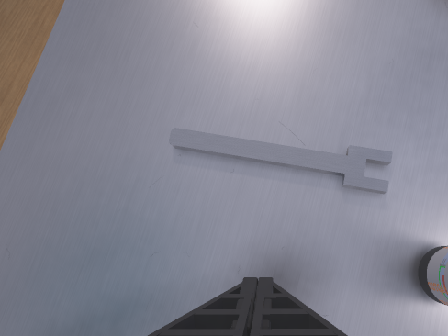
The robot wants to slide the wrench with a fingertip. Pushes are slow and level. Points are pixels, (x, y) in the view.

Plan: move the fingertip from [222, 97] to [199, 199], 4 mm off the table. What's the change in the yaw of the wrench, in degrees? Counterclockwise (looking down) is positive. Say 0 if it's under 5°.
32
